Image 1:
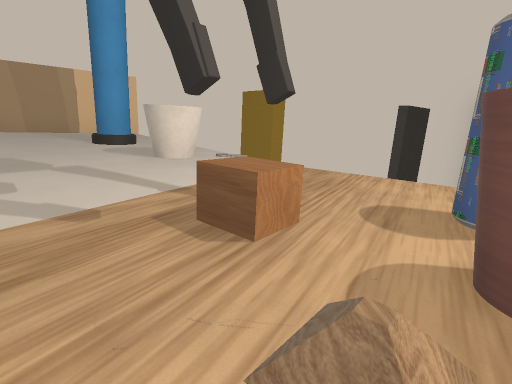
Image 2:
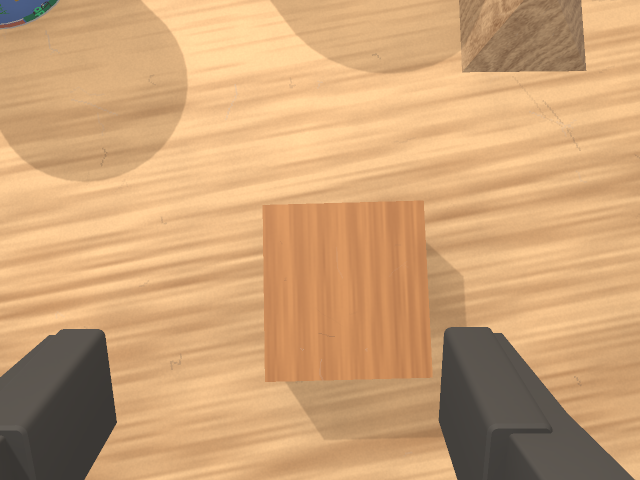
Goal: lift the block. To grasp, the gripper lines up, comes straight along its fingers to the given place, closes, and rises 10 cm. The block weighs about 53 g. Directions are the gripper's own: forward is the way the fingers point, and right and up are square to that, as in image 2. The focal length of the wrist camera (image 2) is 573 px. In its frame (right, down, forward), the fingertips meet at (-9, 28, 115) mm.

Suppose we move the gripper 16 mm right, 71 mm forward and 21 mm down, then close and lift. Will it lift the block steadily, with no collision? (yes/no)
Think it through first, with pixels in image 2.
Open fingertips: (243, 319) and (444, 318)
Their height above the table: 9 mm
Way in: clear.
The fingers overlap it by 34 mm from their tips.
Width at the pads: 46 mm
Once gripped, the pads press on it head-on.
Weight: about 53 g
Center of mass: (343, 292)
The pads can hold that.
Answer: yes

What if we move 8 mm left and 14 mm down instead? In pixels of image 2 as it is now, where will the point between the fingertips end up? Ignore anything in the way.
(240, 436)

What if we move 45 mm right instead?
(500, 376)

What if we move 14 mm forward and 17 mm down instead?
(283, 410)
